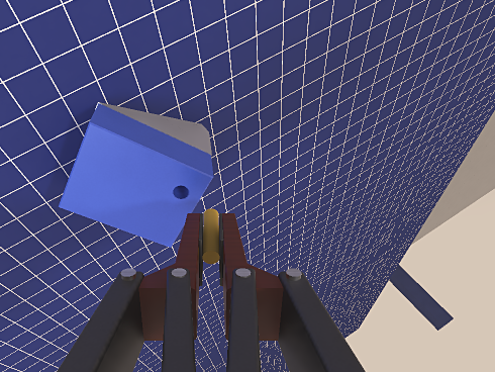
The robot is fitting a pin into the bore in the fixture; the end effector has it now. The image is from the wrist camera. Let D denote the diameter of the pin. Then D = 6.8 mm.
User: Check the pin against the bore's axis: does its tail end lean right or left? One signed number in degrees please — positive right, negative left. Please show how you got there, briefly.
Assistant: Tip at [211, 214]
20 mm back along its center line: [211, 242]
If it were straight, that would be at [213, 242]
The difference has a component of 2.7 px left
At about 2.43 px/mm, that's 2.7 / 2.43 = 1.1 mm
Its tail end leans asin(1.1 / 20) = 3° that way, so its tip points right
=> -3

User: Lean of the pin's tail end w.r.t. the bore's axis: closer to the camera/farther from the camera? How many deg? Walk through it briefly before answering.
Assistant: If it were straight, the pin would be seen about 35° from end-on
It's seen about 34° from end-on
Its tail end leans 35 - 34 = 1° closer to the camera, so its tip points farther from the camera
=> 1° closer

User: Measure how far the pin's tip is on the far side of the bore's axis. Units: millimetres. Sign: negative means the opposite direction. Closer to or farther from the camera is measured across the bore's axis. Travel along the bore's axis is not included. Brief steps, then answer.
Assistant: Tip at [211, 214], bore at [180, 192]
Gap along the axis ≈ 11.0 mm
Pushed straight in, it lands at [209, 201]
Its miss has a component of 9.9 px farther from the camera
Scale that way ≈ 1.8 px/mm
Offset = 9.9 / 1.8 = 5.5 mm
=> 5.5

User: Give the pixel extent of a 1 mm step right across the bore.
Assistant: 2.2

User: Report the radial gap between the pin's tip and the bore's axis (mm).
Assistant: 14.4
